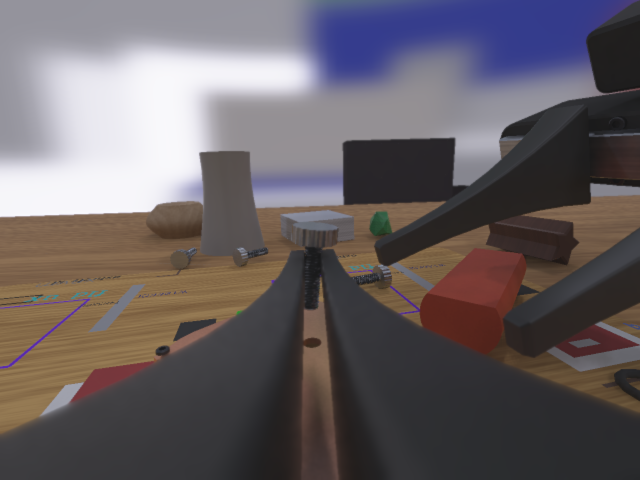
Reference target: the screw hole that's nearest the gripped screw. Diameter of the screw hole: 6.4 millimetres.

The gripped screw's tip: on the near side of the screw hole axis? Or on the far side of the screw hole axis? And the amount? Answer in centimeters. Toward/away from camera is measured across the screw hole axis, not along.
0.07 cm to the near side
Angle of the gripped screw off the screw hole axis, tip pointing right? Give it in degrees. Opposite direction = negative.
-6
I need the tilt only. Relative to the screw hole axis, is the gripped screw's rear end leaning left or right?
Right
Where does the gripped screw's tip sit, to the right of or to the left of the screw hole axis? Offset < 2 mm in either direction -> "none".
none
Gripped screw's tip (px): (309,306)
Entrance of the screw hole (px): (312,342)
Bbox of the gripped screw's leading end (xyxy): [300, 303, 318, 310]
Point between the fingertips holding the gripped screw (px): (312,260)
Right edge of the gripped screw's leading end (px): (318,307)
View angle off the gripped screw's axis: 65°
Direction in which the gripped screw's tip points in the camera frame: [-0.07, 0.98, 0.21]
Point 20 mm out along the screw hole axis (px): (310,287)
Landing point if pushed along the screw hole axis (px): (310,343)
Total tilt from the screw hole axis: 6°
